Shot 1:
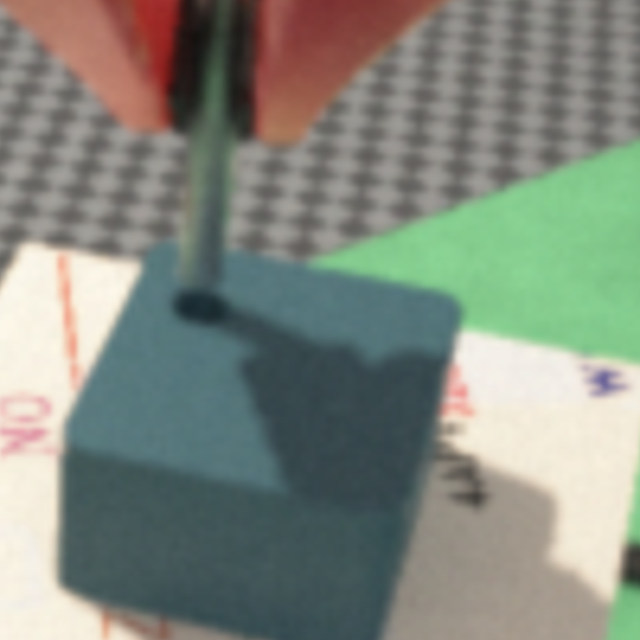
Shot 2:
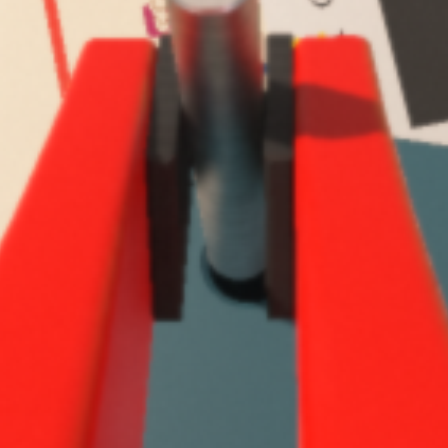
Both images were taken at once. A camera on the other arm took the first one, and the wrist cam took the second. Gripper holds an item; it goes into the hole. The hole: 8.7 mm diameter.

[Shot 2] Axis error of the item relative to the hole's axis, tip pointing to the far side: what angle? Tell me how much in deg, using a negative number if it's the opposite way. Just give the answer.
0

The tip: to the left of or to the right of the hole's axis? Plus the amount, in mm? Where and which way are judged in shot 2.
1 mm left

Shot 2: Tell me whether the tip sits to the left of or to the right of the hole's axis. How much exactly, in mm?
1 mm left
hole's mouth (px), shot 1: (203, 304)
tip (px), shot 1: (200, 277)
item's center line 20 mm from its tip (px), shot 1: (210, 158)
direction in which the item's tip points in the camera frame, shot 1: [-0.01, 0.74, 0.68]
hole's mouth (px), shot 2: (249, 261)
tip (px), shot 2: (239, 248)
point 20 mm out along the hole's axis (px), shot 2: (244, 201)
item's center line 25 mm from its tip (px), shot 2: (230, 167)
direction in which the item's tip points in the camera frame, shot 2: [0.02, 0.36, 0.93]
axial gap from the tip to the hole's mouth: 5 mm
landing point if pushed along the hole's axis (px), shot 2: (241, 261)
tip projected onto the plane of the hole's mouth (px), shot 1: (197, 304)
